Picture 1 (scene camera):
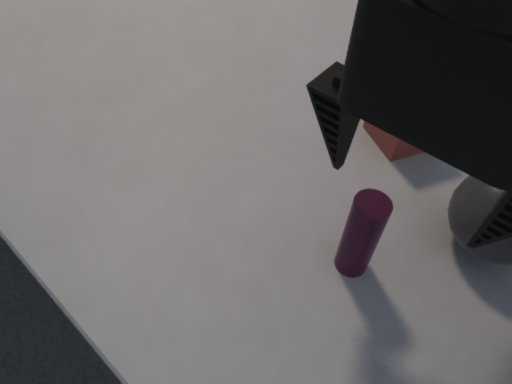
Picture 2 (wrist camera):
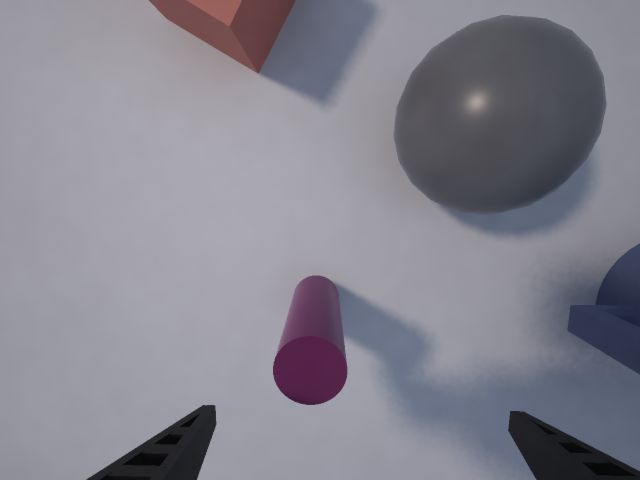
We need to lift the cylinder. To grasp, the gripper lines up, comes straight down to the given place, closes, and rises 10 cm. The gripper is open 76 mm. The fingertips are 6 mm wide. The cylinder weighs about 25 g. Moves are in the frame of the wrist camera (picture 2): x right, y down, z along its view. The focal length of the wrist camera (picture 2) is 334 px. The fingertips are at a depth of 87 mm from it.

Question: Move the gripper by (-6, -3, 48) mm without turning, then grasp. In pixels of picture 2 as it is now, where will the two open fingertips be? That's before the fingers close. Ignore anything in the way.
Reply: (238, 346) and (427, 349)

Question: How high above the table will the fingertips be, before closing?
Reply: 37 mm

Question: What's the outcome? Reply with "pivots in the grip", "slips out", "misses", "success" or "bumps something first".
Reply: success

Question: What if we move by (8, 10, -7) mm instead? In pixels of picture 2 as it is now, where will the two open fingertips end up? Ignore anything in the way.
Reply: (239, 472) and (559, 479)

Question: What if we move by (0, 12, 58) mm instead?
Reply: (257, 373) and (433, 376)

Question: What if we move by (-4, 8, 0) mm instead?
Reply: (199, 445) and (492, 451)

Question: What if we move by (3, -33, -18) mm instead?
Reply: (201, 300) and (574, 305)

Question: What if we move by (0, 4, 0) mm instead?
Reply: (215, 432) and (509, 438)

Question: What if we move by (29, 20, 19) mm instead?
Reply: (326, 446) and (568, 451)
